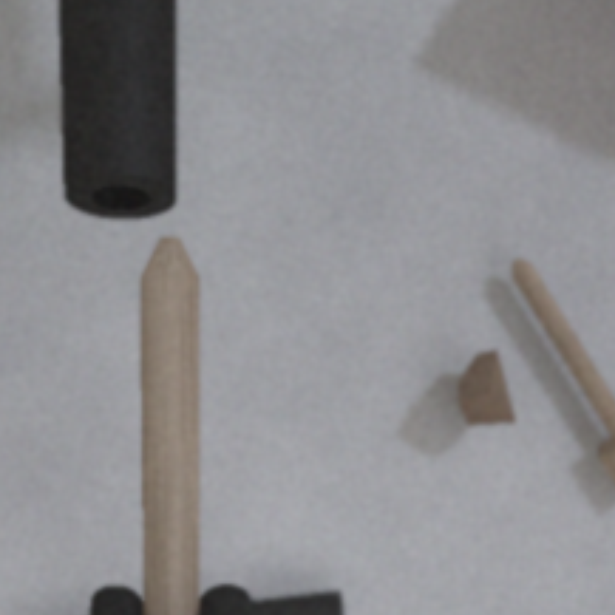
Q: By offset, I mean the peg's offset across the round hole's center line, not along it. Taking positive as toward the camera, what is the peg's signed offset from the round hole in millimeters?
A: +4.8 mm
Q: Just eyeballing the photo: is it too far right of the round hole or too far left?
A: It's too far right.
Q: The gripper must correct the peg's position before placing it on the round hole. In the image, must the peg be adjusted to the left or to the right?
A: To the left
